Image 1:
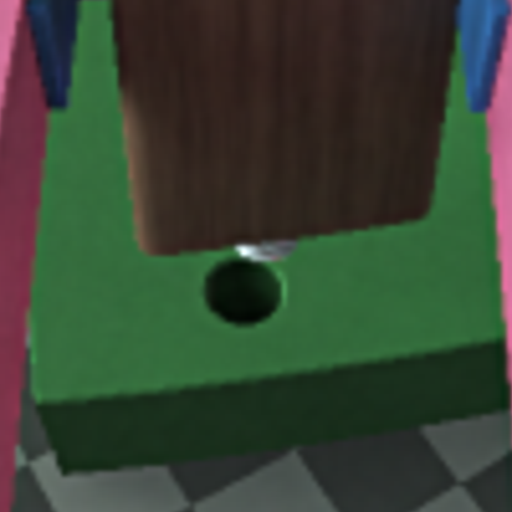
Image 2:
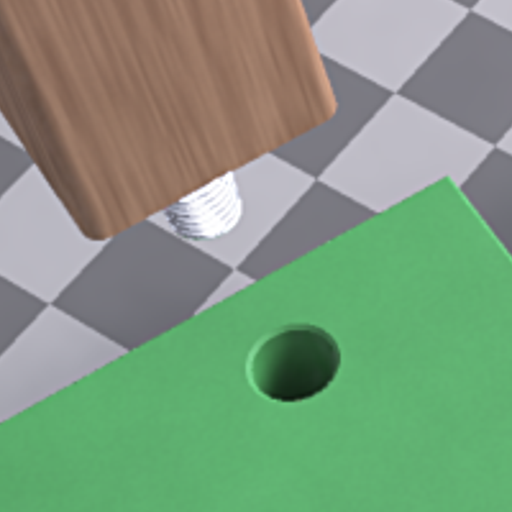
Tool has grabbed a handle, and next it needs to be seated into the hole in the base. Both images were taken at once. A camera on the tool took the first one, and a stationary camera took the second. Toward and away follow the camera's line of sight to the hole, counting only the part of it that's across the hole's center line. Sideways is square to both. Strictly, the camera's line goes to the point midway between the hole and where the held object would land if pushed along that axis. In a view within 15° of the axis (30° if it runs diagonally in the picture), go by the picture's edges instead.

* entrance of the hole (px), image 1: [244, 290]
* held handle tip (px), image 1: [265, 231]
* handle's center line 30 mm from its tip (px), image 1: [266, 68]
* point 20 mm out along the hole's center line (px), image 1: [243, 211]
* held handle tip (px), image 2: [204, 211]
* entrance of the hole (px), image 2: [293, 363]
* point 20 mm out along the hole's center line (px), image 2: [254, 263]
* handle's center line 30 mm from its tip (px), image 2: [132, 33]
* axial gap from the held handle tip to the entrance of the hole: 24 mm
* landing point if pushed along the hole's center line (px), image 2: [255, 336]
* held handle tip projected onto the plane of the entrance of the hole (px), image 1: [265, 327]

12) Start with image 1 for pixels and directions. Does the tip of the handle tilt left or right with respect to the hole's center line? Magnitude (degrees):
0 deg

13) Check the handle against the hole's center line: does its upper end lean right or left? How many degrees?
0 deg

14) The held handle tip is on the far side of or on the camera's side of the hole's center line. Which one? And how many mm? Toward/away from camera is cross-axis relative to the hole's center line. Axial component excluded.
camera's side, 5 mm

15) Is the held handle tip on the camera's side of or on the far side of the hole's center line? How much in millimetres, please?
camera's side, 5 mm

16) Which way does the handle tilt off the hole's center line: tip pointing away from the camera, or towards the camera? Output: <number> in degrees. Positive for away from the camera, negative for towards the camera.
0

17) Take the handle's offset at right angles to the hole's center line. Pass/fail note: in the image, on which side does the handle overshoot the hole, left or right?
Right
